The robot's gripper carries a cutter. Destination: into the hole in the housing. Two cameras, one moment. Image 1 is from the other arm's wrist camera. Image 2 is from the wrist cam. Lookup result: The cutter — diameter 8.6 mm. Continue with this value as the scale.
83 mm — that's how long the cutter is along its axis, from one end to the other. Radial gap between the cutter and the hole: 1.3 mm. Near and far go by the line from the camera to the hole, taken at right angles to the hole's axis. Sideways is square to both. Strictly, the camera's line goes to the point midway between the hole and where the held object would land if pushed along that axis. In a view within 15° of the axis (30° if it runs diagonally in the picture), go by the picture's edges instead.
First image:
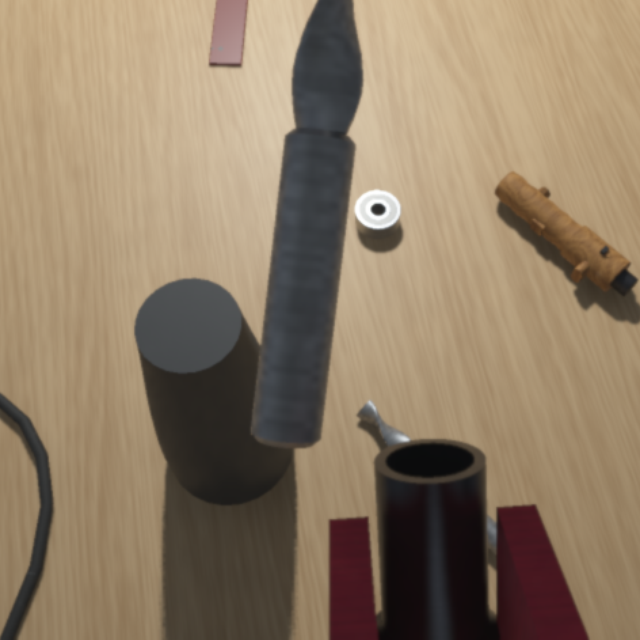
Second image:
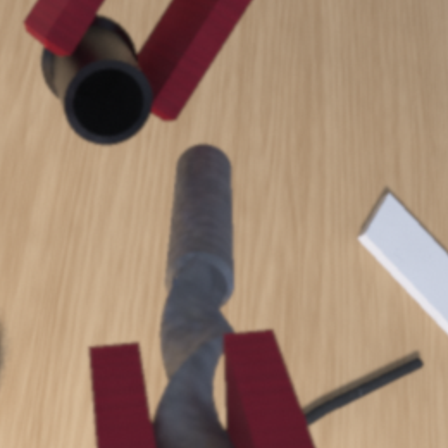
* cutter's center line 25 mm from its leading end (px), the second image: (201, 240)
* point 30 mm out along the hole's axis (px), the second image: (141, 173)
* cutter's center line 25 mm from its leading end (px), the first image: (309, 238)
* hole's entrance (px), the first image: (429, 459)
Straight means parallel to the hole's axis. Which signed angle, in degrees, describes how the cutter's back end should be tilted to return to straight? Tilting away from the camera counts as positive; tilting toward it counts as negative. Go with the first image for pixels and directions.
-9°
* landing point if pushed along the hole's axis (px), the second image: (198, 159)
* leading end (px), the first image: (285, 441)
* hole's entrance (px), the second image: (108, 102)
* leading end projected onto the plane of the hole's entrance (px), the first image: (287, 468)
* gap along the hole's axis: 3.5 mm
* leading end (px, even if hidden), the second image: (203, 167)
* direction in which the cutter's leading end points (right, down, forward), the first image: [-0.12, 0.99, 0.06]
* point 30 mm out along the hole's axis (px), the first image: (421, 217)
